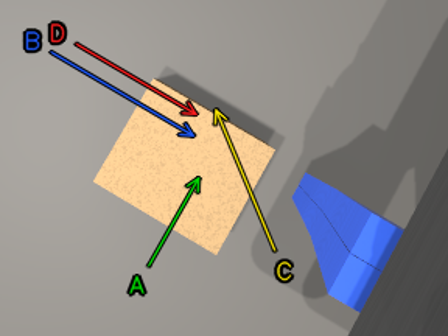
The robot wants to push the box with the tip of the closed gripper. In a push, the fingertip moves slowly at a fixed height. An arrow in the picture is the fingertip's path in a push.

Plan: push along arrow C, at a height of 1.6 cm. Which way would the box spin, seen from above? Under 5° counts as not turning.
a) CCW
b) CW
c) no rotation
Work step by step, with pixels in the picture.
The push goes from [274, 250] to [216, 110].
In the picture, it goes mostly up.
The center of mass is at [184, 159].
The push's line passes right of the center of mass.
Pushing up, right of the center of mass, turns it counterclockwise.
Answer: a
